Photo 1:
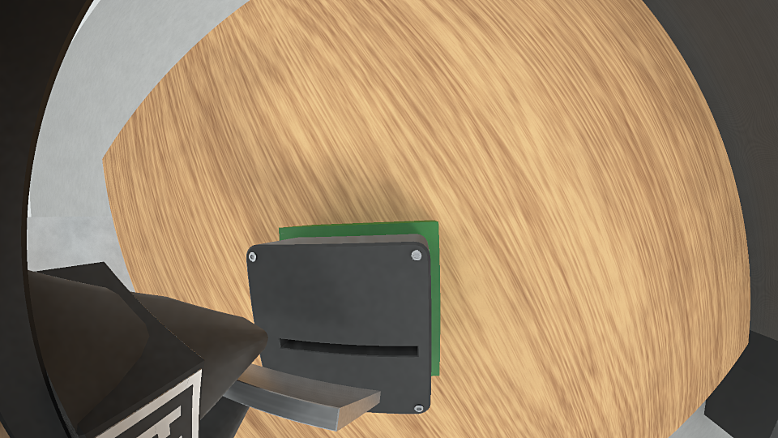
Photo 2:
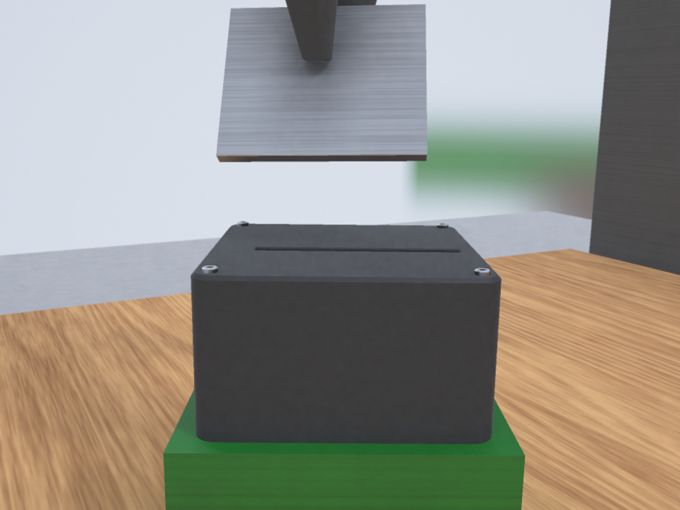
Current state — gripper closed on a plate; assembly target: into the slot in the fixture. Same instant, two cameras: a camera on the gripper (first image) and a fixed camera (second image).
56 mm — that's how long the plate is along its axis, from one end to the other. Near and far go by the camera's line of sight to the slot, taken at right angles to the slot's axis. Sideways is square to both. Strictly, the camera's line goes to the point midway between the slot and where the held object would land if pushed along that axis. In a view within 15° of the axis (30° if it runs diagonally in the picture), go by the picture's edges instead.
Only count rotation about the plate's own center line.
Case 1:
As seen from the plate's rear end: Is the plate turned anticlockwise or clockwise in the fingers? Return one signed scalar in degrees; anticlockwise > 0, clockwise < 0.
23

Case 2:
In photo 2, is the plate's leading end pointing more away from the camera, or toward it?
Toward
